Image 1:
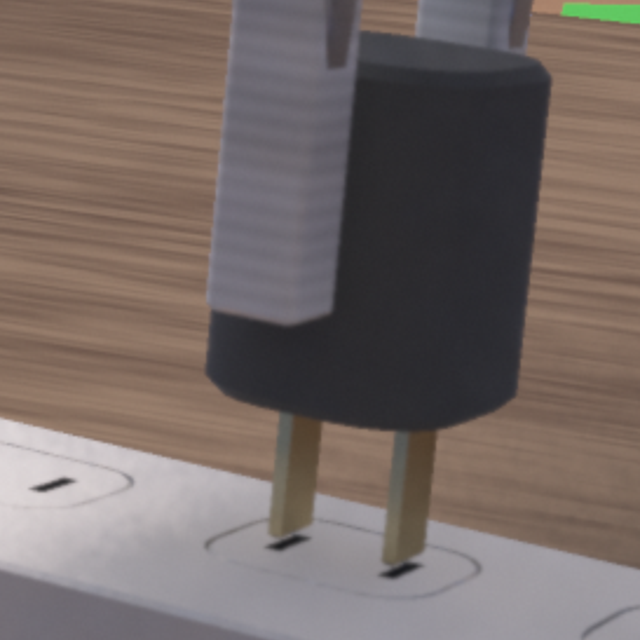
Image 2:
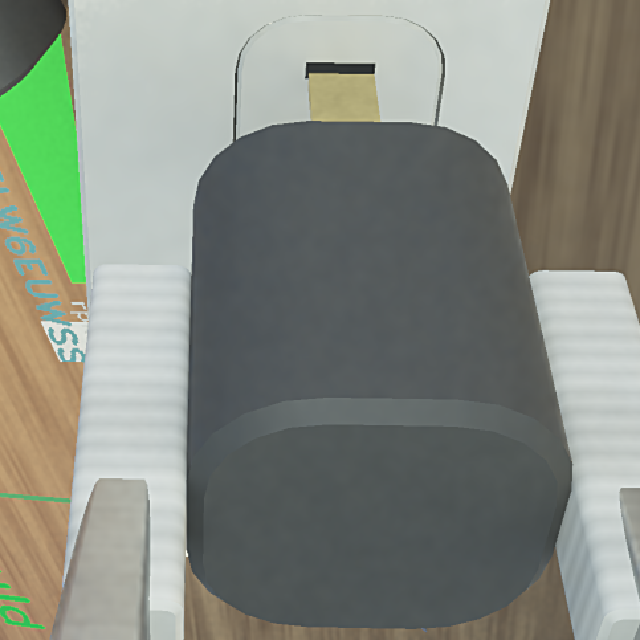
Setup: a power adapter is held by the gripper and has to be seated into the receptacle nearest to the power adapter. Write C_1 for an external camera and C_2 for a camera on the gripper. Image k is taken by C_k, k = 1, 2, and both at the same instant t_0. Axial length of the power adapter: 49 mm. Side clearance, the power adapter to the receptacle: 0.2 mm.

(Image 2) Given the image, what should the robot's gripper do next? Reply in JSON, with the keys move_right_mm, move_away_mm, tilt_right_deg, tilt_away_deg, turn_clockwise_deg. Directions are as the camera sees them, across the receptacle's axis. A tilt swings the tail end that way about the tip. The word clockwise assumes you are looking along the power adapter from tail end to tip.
{"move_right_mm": 0.0, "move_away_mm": -0.1, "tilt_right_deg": 0, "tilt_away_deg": 0, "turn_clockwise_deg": 0}
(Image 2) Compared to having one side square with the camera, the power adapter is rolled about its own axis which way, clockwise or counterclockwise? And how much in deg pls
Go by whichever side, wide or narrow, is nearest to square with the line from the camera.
9° clockwise
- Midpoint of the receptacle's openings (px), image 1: (344, 556)
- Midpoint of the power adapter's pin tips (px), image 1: (345, 545)
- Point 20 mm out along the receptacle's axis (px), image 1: (364, 358)
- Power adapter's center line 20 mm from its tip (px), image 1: (366, 347)
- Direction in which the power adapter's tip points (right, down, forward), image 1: [-0.11, 0.98, 0.18]
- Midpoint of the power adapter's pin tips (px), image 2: (336, 130)
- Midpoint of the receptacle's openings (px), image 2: (335, 123)
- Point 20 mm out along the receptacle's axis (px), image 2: (348, 257)
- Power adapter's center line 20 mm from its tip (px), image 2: (349, 266)
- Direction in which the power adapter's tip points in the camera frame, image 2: [0.02, -0.67, 0.74]
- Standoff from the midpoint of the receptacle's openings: 1.1 mm
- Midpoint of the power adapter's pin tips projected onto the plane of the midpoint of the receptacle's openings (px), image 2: (335, 123)
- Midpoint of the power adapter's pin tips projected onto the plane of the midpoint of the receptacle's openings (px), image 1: (344, 556)
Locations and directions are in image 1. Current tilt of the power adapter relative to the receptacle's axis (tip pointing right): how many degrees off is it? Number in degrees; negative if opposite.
0
